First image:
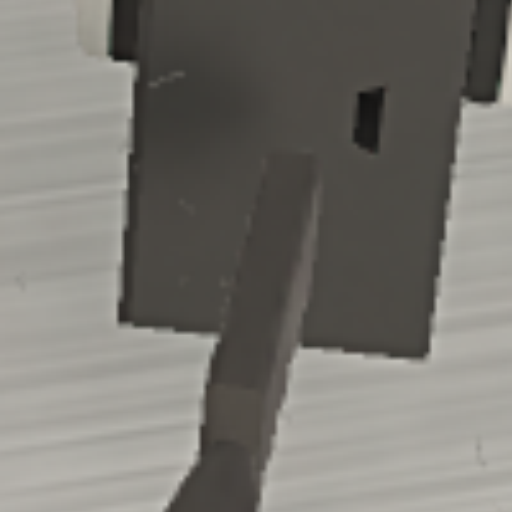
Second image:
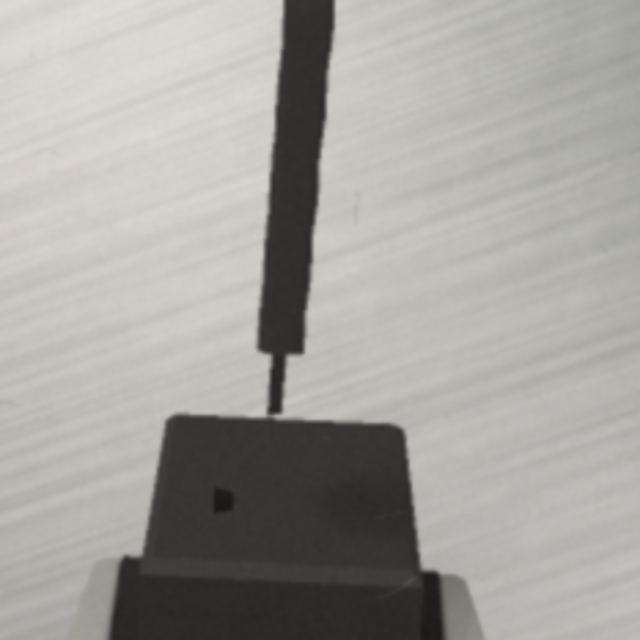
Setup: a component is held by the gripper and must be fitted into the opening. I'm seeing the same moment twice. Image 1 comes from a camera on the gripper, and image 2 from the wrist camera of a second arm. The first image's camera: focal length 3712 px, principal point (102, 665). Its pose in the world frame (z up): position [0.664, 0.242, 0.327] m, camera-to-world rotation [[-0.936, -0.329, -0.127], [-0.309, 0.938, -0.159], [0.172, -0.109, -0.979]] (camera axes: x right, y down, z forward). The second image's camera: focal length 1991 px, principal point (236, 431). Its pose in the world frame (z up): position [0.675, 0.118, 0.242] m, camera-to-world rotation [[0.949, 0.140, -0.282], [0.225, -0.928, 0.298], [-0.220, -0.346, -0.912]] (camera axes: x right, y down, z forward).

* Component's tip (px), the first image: (299, 178)
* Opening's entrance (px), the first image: (368, 120)
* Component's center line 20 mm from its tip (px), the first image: (261, 329)
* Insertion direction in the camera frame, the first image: [0.13, -0.63, 0.77]
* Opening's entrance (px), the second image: (224, 500)
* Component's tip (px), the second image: (274, 405)
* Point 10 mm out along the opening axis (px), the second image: (228, 388)
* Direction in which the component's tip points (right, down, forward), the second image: [-0.07, 0.89, 0.45]
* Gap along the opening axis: 8.8 mm
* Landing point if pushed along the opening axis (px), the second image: (270, 503)
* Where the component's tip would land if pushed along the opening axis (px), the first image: (311, 110)
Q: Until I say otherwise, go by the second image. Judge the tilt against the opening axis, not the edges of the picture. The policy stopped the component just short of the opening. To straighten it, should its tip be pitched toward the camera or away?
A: Its tip should be pitched toward the camera.
